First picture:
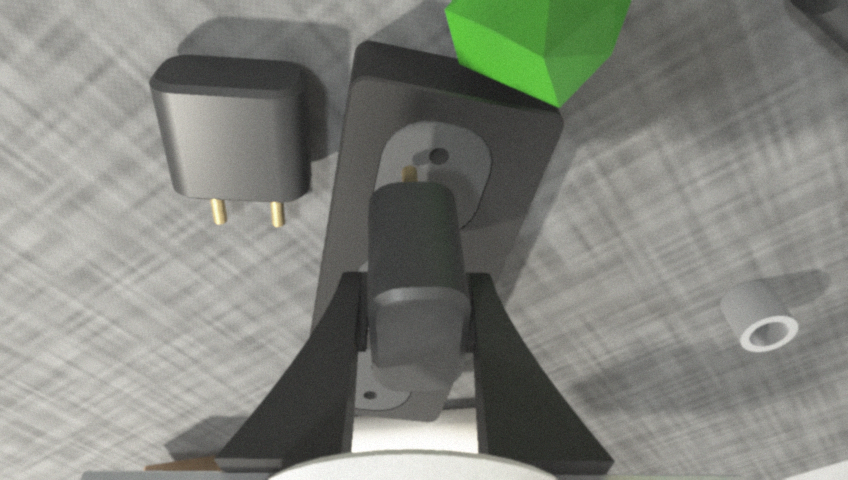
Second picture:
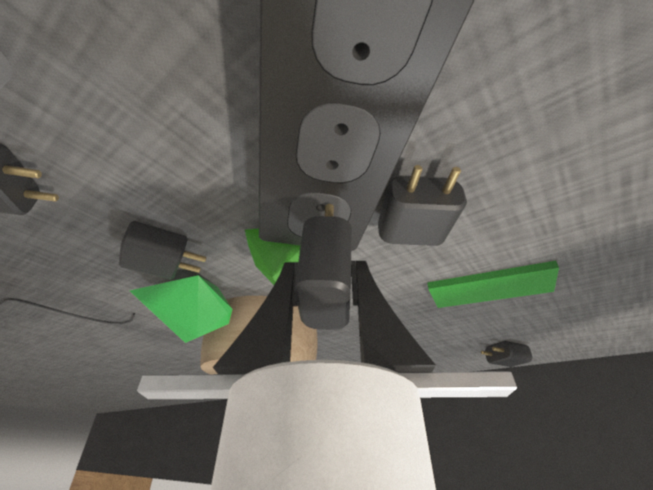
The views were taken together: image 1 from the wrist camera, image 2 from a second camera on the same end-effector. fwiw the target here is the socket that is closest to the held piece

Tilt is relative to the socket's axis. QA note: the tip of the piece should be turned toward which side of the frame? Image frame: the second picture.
Left

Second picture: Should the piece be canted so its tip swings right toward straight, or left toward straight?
Left

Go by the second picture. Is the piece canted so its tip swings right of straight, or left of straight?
Right

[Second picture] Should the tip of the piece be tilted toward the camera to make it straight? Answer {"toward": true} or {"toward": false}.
{"toward": true}

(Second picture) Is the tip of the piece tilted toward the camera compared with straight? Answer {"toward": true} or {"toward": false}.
{"toward": false}

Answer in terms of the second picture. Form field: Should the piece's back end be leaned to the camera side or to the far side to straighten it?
The back end should be leaned 6° to the far side.

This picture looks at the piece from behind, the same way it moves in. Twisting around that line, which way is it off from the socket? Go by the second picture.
Counterclockwise.

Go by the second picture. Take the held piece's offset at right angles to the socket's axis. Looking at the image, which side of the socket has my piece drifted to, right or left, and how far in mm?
Right, 6.3 mm

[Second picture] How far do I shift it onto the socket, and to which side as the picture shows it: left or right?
6.3 mm to the left

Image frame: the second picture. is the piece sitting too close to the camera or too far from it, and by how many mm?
too close to the camera, 3.1 mm

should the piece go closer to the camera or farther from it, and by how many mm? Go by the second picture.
farther from the camera, 3.1 mm

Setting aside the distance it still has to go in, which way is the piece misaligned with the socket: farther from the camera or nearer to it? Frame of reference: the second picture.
Nearer
